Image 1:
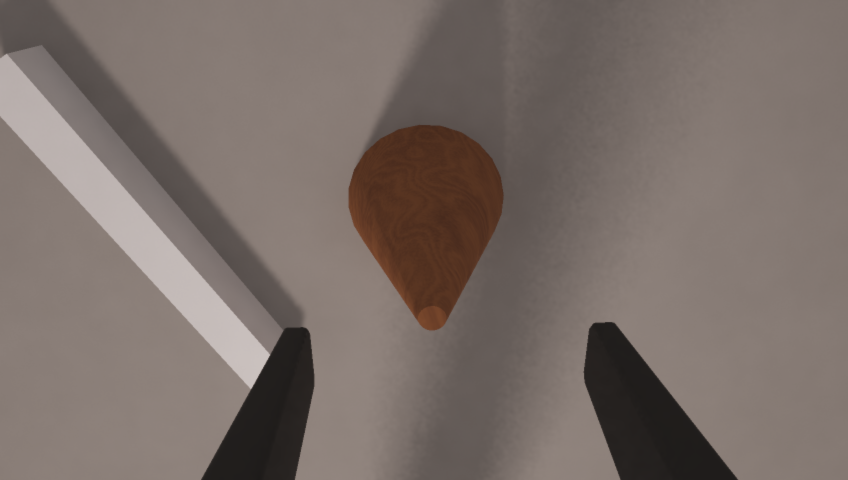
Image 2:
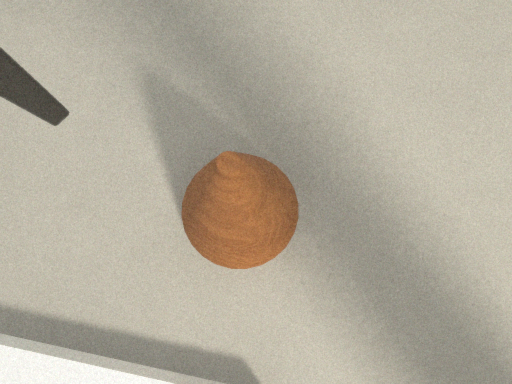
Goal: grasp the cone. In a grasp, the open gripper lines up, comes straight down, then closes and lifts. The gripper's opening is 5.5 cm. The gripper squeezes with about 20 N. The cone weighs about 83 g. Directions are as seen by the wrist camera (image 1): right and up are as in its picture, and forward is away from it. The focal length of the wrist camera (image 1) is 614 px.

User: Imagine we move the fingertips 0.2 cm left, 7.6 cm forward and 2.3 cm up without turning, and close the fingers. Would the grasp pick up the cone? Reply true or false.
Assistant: false

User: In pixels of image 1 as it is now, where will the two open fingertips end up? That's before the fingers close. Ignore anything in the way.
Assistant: (348, 239) and (518, 237)

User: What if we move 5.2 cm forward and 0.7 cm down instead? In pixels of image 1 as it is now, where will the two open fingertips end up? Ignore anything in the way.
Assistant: (345, 345) and (538, 342)

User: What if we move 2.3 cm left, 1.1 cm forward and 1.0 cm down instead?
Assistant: (218, 389) and (470, 385)
